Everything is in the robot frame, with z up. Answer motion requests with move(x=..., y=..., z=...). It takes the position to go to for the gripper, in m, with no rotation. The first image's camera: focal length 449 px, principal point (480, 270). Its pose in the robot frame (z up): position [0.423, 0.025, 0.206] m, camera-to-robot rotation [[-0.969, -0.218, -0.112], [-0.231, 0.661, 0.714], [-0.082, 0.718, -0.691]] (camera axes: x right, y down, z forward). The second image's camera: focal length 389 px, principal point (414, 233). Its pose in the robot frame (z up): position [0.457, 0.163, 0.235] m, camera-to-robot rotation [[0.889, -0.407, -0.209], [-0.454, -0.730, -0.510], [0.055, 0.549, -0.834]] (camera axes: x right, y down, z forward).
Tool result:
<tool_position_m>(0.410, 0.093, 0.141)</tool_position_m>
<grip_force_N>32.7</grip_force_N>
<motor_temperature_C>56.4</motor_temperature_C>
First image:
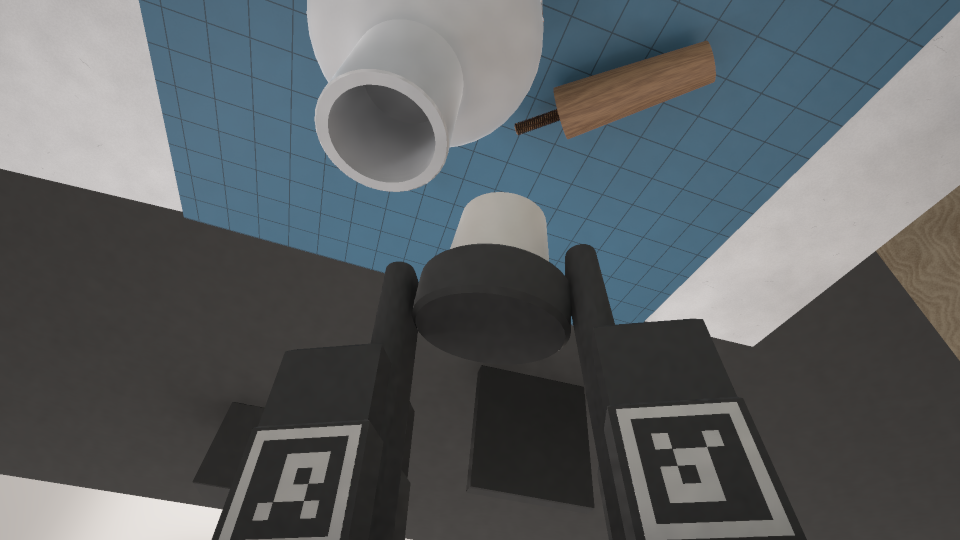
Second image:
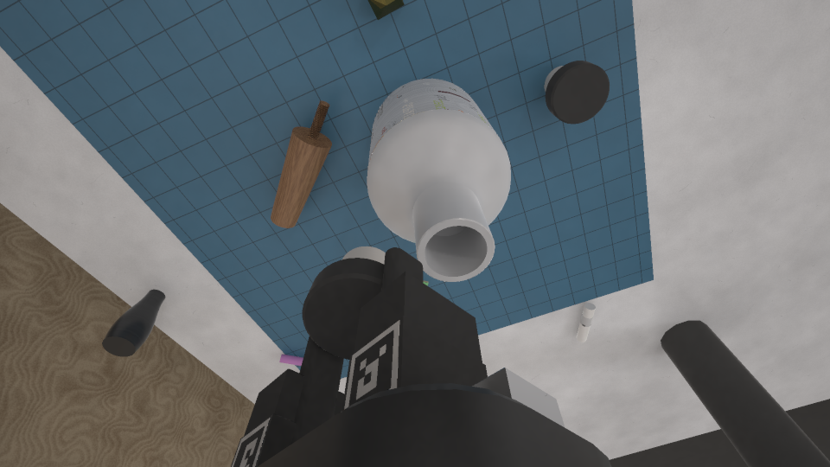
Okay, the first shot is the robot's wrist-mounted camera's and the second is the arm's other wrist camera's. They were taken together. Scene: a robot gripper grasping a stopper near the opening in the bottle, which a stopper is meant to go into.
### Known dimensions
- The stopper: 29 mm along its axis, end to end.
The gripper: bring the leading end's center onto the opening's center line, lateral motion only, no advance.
move(x=0.440, y=0.082, z=0.141)

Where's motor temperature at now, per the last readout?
56.4 C
